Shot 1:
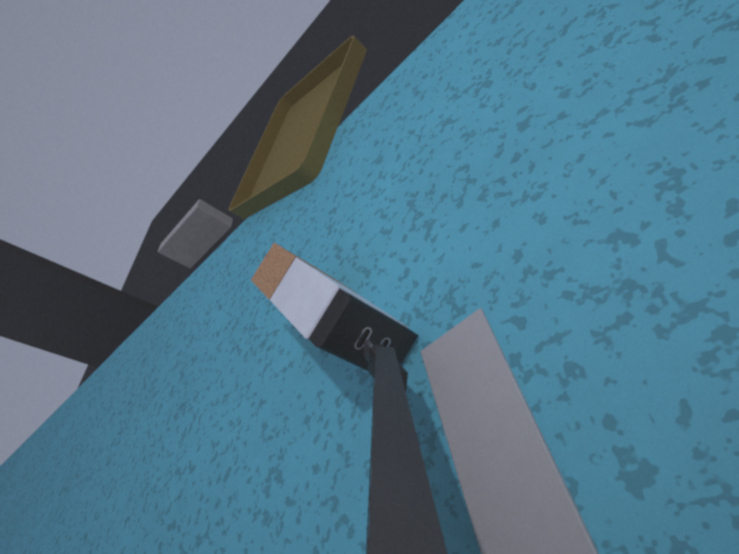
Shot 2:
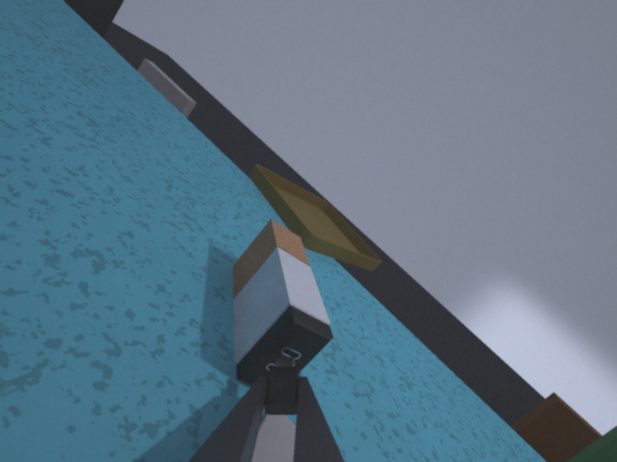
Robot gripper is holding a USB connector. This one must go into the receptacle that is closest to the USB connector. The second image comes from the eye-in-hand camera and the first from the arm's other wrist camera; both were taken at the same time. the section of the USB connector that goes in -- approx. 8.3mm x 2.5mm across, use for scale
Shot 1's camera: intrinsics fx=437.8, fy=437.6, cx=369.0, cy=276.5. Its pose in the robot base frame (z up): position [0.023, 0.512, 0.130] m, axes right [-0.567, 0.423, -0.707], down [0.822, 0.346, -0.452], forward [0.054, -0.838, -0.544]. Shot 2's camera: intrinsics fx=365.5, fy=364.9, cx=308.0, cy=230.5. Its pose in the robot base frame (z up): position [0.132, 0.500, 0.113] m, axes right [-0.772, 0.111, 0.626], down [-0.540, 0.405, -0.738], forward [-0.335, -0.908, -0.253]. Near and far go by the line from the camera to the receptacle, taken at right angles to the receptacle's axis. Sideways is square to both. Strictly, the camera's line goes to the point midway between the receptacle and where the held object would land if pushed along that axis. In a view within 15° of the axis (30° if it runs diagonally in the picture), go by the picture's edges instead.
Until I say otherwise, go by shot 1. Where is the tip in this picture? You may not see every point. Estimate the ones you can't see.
(366, 347)

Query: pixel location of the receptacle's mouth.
(363, 338)

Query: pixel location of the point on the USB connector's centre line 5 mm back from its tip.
(372, 354)

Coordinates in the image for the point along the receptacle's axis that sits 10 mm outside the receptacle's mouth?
(375, 348)

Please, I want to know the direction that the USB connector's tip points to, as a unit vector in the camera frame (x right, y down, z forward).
[-0.48, -0.43, 0.76]

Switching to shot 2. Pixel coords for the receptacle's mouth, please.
(291, 353)

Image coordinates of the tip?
(285, 358)

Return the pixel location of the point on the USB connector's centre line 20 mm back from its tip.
(282, 398)

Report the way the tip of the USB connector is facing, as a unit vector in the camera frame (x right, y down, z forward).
[0.00, -0.47, 0.88]

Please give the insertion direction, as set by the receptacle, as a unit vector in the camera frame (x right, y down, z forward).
[-0.19, -0.46, 0.87]

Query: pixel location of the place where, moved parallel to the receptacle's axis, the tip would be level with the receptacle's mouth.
(284, 354)

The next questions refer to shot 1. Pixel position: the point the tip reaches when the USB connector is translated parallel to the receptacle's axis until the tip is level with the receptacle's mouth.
(363, 345)

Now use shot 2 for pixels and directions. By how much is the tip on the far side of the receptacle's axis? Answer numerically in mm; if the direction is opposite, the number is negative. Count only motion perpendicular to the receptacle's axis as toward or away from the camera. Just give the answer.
-0.4

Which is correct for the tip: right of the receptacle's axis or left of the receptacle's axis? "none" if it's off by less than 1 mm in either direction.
Left

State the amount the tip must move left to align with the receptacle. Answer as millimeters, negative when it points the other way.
-2.9

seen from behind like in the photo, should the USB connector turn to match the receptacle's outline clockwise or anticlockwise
clockwise

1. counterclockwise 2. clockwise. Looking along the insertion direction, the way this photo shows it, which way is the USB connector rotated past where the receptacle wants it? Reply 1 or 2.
1

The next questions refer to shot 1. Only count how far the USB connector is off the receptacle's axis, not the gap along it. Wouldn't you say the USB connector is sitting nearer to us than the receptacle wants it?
No

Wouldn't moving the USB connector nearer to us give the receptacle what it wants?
Yes
